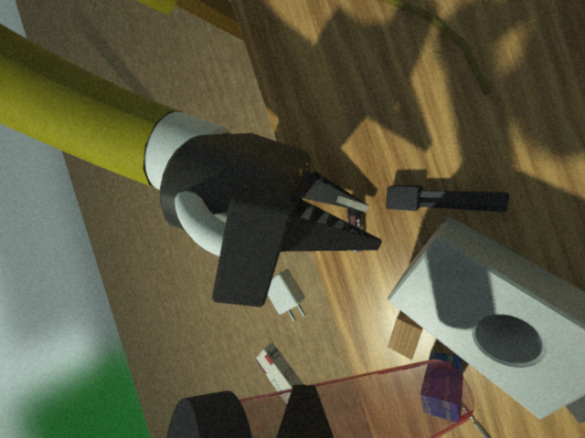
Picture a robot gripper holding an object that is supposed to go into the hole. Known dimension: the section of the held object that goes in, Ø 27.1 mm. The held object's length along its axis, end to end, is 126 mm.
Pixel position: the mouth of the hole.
x=507, y=340

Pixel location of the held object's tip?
x=443, y=389

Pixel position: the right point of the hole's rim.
x=543, y=347

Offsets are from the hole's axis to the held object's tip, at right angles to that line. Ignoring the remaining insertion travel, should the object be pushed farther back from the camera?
No.

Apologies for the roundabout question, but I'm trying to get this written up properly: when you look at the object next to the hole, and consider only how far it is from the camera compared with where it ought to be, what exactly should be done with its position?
Move it closer to the camera

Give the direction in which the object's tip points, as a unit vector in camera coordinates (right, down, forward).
[0.81, 0.20, 0.55]

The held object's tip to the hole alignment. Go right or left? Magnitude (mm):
right, 26.7 mm

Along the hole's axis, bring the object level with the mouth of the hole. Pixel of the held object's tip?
x=449, y=348

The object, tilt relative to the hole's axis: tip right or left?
right

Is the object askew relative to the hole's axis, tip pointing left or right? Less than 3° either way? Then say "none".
right

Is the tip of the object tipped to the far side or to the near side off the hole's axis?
far side

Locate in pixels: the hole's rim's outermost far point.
x=506, y=363

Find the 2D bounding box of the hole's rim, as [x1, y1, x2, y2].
[475, 315, 543, 365]
